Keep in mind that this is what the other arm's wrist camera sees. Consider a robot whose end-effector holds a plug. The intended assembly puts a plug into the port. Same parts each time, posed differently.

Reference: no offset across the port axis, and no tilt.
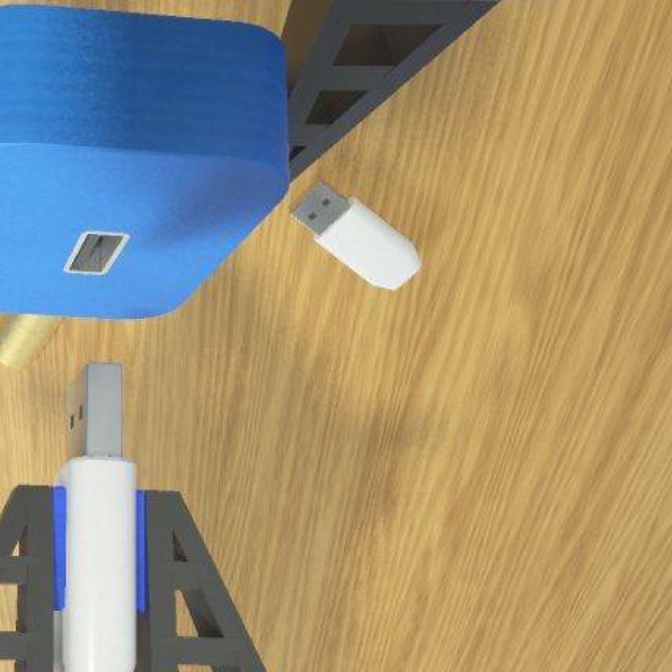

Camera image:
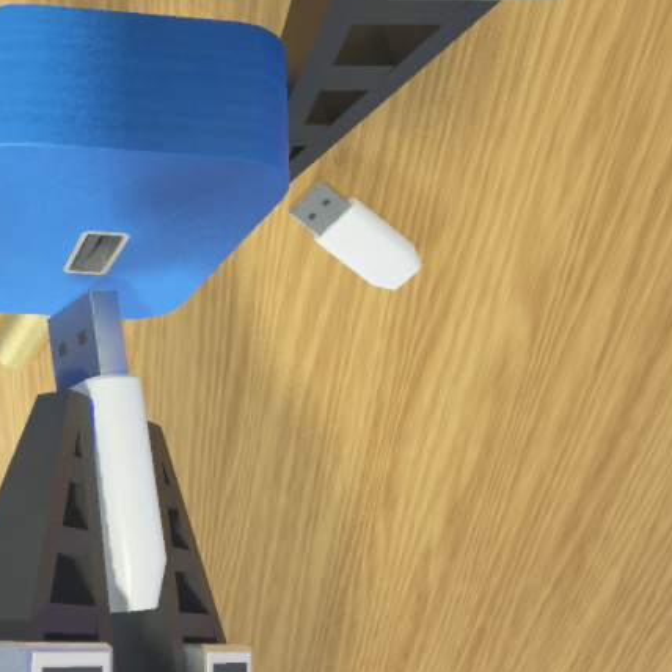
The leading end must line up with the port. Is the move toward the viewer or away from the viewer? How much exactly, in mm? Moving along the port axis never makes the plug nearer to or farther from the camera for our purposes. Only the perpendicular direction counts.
toward, 6.6 mm
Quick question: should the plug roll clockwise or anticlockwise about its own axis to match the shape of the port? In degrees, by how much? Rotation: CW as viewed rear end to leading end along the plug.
anticlockwise, 19°
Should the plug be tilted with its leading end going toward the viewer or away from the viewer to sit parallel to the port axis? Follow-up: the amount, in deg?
away, 2°
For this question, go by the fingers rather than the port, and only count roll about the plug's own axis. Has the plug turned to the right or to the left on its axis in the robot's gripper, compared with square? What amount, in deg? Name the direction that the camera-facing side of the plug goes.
left, 28°
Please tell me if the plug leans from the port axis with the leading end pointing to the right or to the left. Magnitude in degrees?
left, 8°
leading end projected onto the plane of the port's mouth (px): [81, 273]
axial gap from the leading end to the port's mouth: 4.6 mm

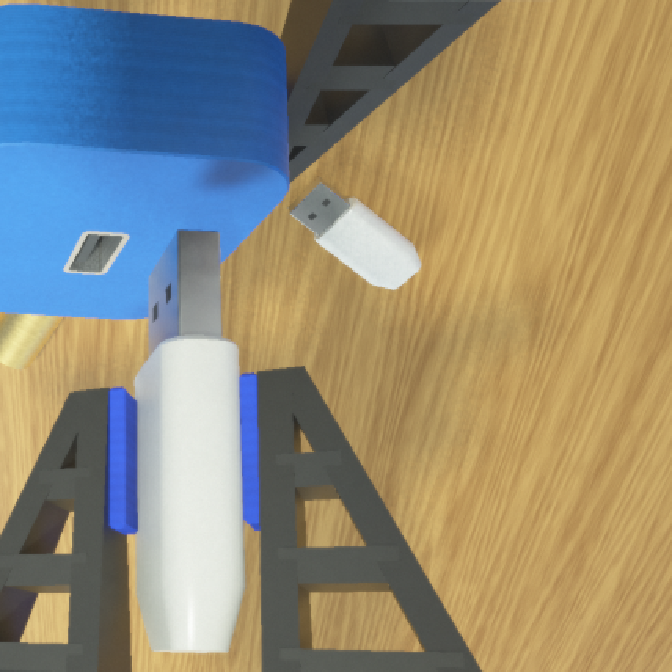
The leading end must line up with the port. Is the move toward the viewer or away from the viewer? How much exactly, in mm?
away, 18.4 mm
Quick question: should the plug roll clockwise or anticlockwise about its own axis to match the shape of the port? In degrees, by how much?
clockwise, 2°
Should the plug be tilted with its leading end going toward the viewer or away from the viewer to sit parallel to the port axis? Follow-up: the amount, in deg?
toward, 3°
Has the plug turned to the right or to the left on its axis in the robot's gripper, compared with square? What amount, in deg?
right, 30°
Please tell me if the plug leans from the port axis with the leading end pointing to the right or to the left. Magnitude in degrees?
0°
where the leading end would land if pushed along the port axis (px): [181, 182]
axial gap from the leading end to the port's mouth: 8.4 mm
